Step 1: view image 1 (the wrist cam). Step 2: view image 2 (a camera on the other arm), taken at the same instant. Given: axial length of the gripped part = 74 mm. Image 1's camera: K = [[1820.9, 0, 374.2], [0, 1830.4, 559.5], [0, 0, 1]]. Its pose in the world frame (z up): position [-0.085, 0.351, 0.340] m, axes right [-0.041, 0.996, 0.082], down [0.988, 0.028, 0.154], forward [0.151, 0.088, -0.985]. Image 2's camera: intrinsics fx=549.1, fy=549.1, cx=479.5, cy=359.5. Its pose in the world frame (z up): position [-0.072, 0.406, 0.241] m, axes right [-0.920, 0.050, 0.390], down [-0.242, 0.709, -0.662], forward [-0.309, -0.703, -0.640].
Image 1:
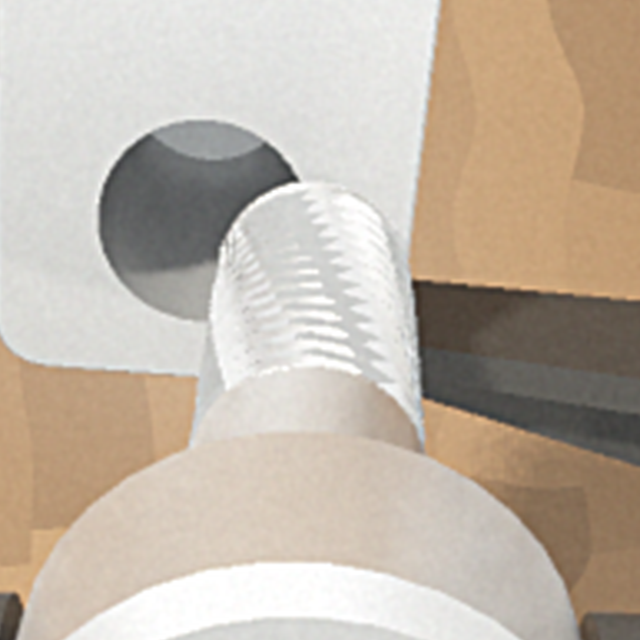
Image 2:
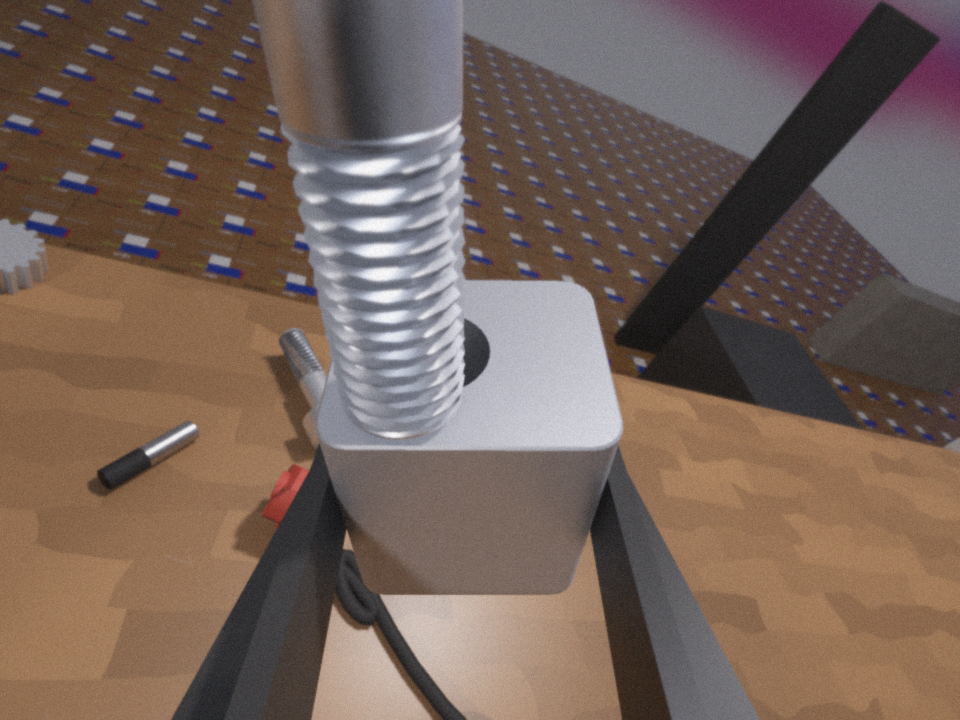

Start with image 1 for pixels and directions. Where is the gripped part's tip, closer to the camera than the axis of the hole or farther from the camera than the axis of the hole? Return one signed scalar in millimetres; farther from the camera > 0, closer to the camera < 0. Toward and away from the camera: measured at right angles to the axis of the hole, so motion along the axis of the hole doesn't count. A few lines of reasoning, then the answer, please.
Image 1: leading end at (313, 270), hole at (203, 223)
Image 2: leading end at (403, 395), hole at (430, 350)
Let g be the gap along the axis, d the offset away from image 1's camera, and s the offset to the right in image 1
s ≈ 8.9 mm
In image 1 it looks 3.1 mm out along the axis: 0.35 g + 0.93 d - 0.08 s = 3.1
In image 2 it looks -5.6 mm out along the axis: 0.72 g - 0.7 s = -5.6
Solving: g = 0.9 mm, d = 3.8 mm
So: 3.8
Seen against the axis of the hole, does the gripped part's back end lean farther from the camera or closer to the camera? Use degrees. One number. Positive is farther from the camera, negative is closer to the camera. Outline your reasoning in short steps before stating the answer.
Leading end at (313, 270)
50 mm back along its center line: (303, 589)
If it were straight, that would be at (341, 591)
The difference has a component of 2.6 px closer to the camera
At about 14.62 px/mm, that's 2.6 / 14.62 = 0.2 mm
Its back end leans asin(0.2 / 50) = 0° that way
So: 0
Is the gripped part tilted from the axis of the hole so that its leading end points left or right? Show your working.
Leading end at (313, 270)
50 mm back along its center line: (303, 589)
If it were straight, that would be at (341, 591)
The difference has a component of 37.8 px left
At about 17.08 px/mm, that's 37.8 / 17.08 = 2.2 mm
Its back end leans asin(2.2 / 50) = 3° that way, so its leading end points right
So: right
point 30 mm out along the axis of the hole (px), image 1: (195, 382)
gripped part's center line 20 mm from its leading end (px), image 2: (389, 263)
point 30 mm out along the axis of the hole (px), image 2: (417, 143)
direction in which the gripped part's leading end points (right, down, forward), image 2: [-0.02, 0.74, 0.68]
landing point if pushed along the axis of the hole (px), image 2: (404, 399)
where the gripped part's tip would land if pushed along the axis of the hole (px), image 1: (313, 267)
